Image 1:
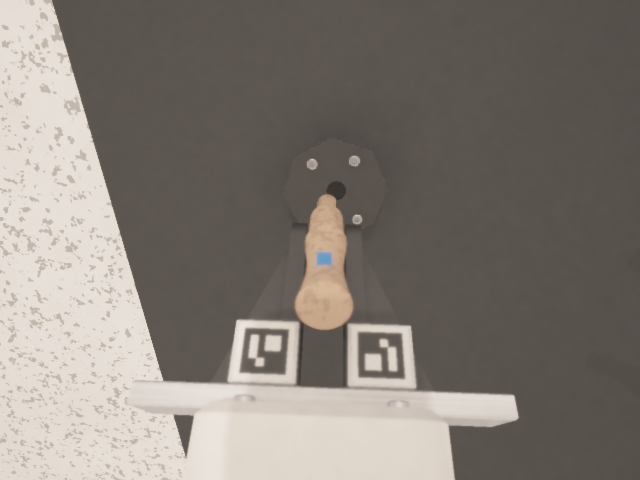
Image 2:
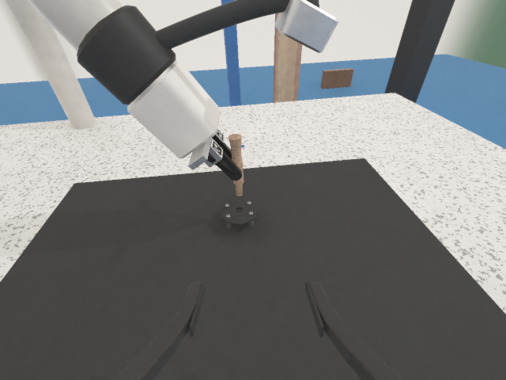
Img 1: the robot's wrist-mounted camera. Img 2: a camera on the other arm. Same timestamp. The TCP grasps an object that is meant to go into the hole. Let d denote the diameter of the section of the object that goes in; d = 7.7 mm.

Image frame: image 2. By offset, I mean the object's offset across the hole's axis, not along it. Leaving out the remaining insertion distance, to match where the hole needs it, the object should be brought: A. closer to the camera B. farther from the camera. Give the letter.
A
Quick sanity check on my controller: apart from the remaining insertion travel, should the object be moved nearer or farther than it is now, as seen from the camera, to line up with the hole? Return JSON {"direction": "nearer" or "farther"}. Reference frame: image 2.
{"direction": "nearer"}
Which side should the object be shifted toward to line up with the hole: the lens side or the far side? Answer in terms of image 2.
the lens side
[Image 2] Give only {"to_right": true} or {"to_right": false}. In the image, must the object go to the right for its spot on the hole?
{"to_right": false}
